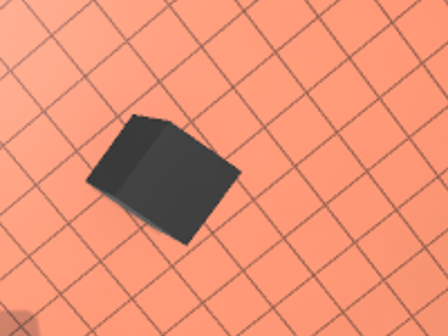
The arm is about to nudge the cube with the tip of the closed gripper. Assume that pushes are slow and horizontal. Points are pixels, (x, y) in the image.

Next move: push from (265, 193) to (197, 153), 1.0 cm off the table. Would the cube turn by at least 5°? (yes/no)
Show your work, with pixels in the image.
In the image, it goes mostly left.
The center of mass is at (158, 176). Projected to the push's height, it's at (150, 173).
The push's line passes above the center of mass.
Pushing left, above the center of mass, turns it counterclockwise.
Answer: yes
